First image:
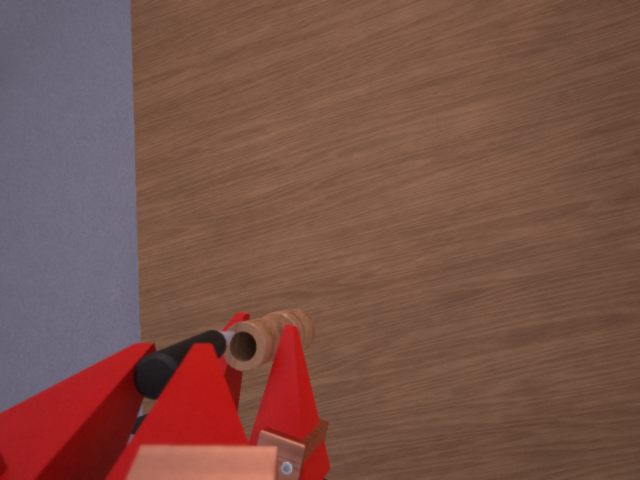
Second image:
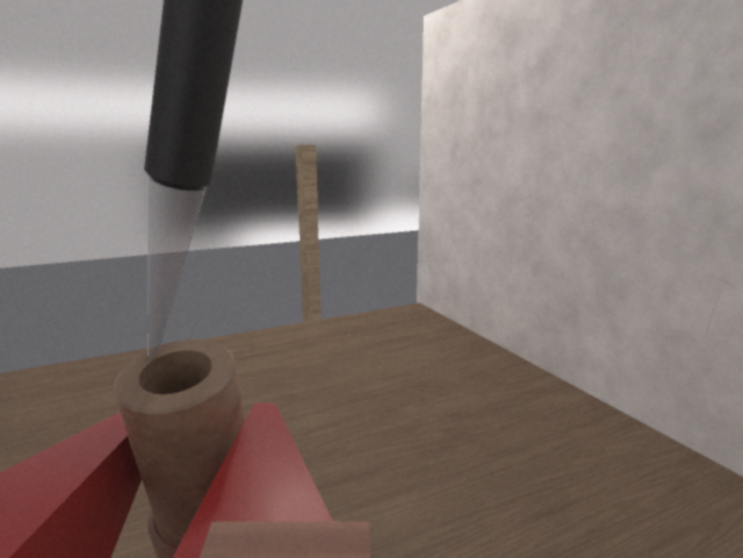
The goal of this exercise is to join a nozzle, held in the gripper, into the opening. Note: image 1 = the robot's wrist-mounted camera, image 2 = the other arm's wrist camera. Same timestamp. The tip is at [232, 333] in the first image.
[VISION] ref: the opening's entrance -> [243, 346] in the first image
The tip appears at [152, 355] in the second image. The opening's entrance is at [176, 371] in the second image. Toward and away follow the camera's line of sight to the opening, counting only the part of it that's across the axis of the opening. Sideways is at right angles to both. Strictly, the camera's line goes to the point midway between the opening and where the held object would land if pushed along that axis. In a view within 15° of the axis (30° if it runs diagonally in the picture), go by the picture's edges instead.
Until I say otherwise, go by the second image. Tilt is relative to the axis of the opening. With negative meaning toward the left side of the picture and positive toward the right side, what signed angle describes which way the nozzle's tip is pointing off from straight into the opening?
-17°
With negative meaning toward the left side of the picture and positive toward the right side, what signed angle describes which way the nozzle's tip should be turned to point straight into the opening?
+17°
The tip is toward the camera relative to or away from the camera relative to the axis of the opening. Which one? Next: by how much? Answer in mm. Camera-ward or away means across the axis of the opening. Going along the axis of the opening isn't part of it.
away, 5.6 mm
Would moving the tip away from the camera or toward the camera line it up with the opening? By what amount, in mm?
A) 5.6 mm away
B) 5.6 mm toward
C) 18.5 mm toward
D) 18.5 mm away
B
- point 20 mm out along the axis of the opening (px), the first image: [213, 355]
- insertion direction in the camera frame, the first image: [0.29, 0.10, 0.95]
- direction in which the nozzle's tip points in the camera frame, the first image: [-0.01, 0.12, 0.99]
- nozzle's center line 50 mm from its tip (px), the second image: [200, 25]
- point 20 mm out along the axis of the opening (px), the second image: [148, 255]
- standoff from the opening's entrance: 0.4 mm
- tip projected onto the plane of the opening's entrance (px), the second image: [153, 356]
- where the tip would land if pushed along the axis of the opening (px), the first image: [233, 333]
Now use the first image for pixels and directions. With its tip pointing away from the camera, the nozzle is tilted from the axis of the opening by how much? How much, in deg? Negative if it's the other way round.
17
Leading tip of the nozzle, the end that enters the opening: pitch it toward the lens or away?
Toward the lens
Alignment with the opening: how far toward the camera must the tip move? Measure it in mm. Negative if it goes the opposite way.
2.8
